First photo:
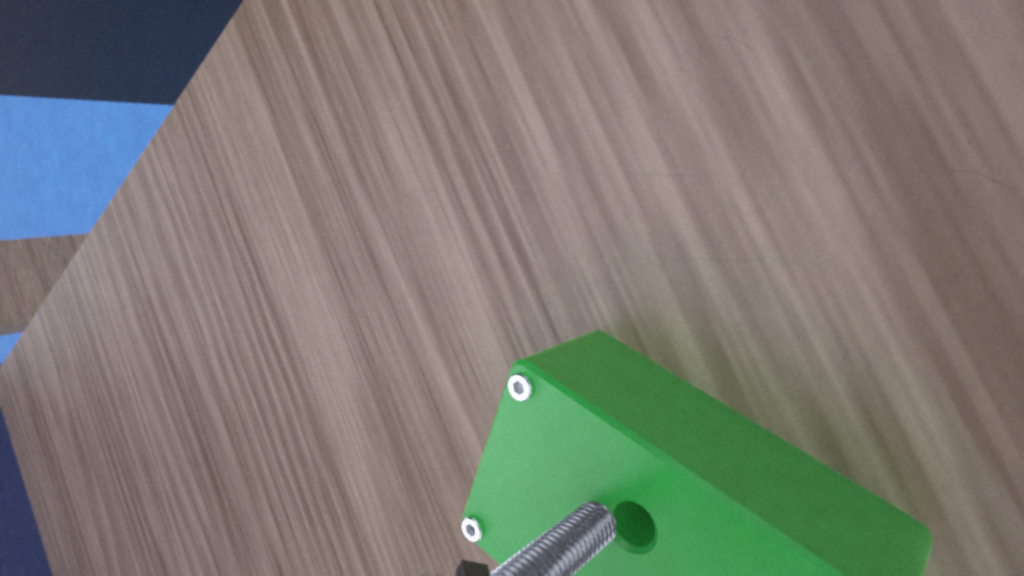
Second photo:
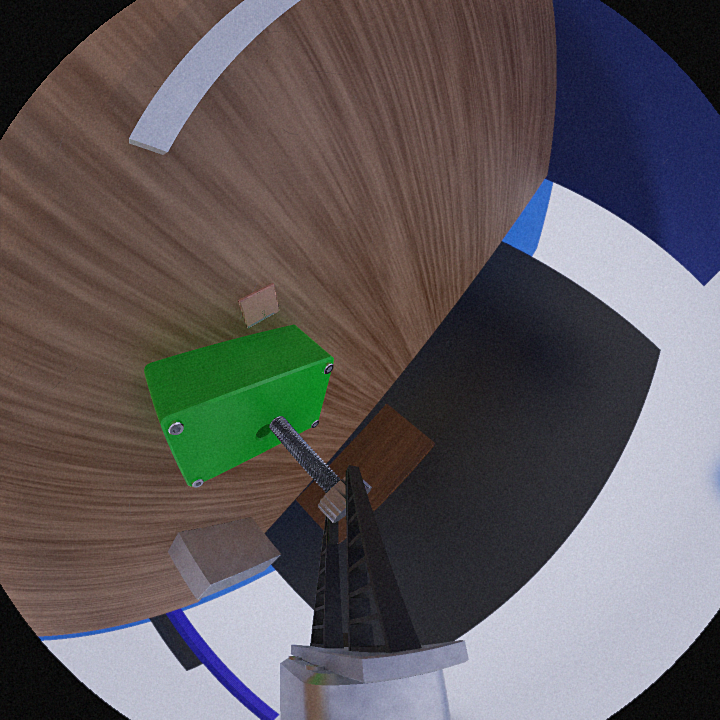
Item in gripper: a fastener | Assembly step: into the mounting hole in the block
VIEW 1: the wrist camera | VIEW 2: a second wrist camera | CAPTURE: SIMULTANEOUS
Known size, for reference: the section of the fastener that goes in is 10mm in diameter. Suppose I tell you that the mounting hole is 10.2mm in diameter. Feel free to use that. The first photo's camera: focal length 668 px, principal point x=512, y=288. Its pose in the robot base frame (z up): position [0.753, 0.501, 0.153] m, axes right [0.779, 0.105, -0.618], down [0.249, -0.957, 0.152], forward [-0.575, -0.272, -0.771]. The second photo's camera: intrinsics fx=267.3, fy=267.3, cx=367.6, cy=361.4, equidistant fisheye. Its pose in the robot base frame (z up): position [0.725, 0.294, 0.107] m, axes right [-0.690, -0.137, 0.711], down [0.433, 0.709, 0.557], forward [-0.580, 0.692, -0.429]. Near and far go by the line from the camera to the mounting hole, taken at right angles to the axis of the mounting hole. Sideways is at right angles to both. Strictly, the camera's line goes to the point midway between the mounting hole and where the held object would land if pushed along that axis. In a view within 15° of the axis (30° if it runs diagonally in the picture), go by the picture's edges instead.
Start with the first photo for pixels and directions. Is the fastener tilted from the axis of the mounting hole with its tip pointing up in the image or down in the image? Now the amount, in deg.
0 degrees
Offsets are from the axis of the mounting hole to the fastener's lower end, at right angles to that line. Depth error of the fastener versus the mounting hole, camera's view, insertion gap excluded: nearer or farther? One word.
farther
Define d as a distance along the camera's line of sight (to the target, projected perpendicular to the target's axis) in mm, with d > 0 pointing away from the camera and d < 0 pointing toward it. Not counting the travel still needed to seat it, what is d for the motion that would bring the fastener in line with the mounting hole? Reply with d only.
-6.3
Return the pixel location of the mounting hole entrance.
x=630, y=526
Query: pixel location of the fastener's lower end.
x=598, y=521
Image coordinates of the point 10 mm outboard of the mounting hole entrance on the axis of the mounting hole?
x=606, y=547
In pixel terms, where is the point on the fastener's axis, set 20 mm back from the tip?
x=545, y=564
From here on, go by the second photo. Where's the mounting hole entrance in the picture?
x=265, y=432
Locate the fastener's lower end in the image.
x=276, y=422
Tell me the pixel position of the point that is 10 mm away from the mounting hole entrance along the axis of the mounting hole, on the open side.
x=276, y=446
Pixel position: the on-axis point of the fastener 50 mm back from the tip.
x=341, y=494
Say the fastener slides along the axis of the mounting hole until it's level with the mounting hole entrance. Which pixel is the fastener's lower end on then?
x=276, y=422
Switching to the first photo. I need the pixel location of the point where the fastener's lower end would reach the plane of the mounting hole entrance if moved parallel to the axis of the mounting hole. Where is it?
x=598, y=521
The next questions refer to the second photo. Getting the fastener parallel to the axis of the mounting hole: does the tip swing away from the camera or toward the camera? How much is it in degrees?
0 degrees
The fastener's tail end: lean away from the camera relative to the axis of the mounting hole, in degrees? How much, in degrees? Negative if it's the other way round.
0
